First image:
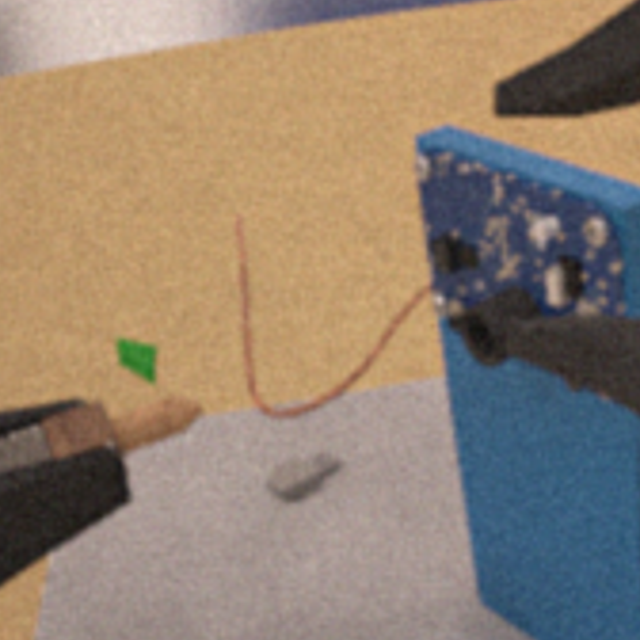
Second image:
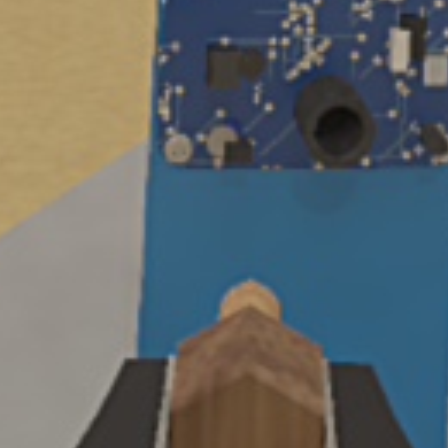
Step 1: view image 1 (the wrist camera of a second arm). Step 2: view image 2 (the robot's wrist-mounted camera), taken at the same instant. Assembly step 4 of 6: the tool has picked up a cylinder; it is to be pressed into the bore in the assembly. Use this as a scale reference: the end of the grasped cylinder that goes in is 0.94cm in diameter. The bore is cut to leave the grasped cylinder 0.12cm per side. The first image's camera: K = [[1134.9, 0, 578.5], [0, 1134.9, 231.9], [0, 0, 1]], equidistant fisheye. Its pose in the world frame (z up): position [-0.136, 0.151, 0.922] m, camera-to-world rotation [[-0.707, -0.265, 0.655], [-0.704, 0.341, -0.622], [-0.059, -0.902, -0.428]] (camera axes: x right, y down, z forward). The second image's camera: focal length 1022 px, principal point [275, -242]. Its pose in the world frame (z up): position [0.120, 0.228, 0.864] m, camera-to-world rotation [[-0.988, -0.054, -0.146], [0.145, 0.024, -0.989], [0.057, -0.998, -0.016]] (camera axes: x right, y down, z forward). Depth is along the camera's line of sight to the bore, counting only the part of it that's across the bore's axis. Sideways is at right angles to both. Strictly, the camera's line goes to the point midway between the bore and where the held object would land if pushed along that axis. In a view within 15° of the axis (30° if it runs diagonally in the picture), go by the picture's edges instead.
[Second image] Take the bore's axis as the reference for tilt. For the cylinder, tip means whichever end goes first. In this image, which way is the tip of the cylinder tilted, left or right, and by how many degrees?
Right, 7 degrees

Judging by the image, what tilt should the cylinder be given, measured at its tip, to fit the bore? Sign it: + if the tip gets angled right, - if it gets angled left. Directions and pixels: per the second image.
-7°

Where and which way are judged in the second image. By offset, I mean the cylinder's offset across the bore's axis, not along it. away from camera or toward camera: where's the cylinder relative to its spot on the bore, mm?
toward camera, 12 mm

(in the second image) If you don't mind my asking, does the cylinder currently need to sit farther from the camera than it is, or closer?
farther

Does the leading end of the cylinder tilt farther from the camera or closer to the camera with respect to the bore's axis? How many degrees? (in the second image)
4 degrees farther

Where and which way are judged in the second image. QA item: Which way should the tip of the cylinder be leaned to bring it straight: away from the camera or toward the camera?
The tip should be leaned 4° toward the camera.

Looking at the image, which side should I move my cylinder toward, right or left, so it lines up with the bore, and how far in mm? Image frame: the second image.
Right, 27 mm

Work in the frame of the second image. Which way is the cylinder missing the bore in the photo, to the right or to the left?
It's missing it to the left.
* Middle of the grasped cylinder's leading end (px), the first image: [199, 405]
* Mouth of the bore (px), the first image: [479, 338]
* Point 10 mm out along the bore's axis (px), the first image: [449, 354]
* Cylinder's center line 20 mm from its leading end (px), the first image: [126, 433]
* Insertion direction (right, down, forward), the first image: [0.70, -0.34, 0.62]
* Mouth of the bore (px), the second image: [339, 132]
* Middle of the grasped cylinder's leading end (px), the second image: [250, 293]
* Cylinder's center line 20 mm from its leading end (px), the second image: [248, 367]
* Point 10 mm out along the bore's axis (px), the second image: [349, 150]
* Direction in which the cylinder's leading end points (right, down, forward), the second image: [-0.01, -0.01, 1.00]
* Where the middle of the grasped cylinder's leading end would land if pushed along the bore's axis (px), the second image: [214, 133]
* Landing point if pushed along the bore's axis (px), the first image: [411, 304]
